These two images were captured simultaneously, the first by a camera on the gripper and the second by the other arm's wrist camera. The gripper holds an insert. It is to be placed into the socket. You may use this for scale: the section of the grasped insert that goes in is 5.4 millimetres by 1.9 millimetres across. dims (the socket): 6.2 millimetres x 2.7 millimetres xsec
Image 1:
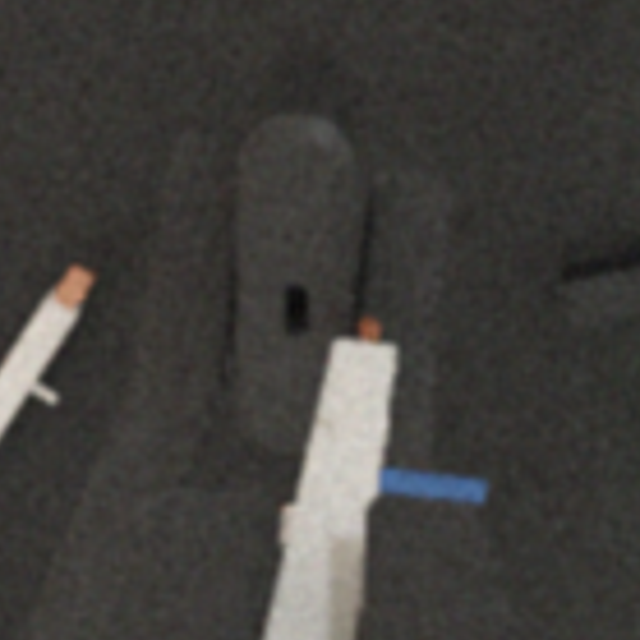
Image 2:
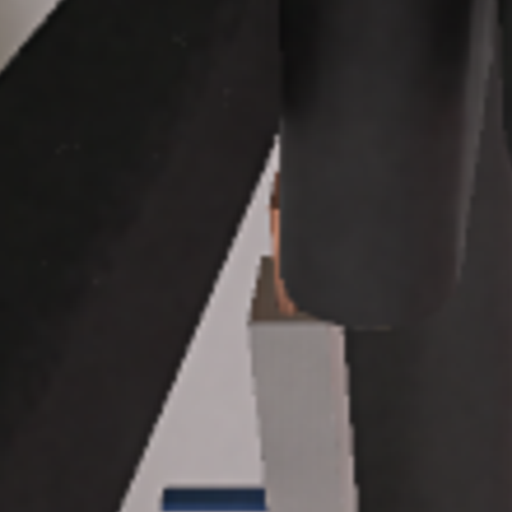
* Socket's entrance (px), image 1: [295, 311]
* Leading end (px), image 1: [368, 341]
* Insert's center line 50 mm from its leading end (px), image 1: [325, 573]
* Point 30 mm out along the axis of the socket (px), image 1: [279, 434]
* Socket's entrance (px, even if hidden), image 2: [392, 168]
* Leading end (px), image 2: [284, 187]
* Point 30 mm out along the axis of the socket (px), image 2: [387, 459]
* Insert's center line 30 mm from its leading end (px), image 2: [310, 478]
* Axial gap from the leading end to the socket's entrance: 0.2 mm
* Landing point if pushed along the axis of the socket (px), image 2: [284, 185]
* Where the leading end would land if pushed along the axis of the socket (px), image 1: [368, 340]
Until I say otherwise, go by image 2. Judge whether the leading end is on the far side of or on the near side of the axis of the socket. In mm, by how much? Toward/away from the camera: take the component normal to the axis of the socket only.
Near side, 1.7 mm
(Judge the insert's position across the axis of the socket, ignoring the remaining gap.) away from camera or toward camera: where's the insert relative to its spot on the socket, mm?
toward camera, 1.7 mm
